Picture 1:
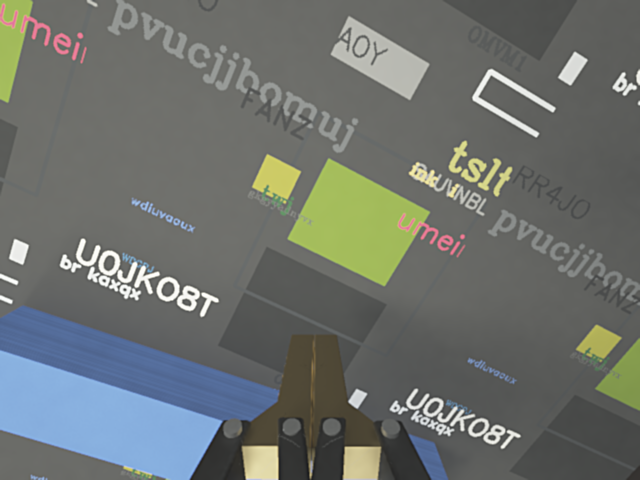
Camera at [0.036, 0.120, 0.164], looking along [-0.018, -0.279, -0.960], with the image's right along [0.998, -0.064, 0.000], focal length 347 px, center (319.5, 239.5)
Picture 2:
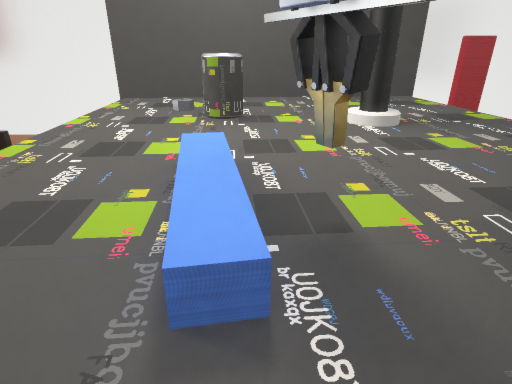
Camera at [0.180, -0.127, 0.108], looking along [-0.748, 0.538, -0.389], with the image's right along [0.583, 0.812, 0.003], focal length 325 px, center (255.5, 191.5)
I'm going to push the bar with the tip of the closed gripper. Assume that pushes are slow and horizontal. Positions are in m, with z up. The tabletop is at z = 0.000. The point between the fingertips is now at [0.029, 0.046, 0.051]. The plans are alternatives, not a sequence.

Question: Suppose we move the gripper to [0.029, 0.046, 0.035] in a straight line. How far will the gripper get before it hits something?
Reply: All the way

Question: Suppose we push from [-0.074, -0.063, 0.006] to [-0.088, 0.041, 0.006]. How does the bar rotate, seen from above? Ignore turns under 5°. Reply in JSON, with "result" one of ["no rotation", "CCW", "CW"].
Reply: {"result": "CW"}

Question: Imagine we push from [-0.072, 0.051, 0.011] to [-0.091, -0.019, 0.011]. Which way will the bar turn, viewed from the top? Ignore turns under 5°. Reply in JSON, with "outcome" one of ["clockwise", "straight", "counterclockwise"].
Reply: {"outcome": "counterclockwise"}

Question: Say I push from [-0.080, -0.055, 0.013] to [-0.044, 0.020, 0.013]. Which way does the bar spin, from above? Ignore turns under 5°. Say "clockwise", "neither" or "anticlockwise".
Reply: clockwise

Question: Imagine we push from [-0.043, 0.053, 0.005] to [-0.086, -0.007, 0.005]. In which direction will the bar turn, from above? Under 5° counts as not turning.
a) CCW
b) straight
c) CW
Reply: a

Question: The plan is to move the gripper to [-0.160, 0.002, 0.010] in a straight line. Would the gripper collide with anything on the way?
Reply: Yes.

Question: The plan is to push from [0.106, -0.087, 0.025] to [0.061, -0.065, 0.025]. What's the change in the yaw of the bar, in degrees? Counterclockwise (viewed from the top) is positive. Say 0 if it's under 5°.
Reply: 0

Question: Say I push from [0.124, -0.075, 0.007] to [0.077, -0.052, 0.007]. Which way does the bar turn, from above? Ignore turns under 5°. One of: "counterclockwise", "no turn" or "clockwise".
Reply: no turn

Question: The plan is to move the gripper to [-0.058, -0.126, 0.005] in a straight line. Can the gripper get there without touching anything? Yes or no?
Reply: No
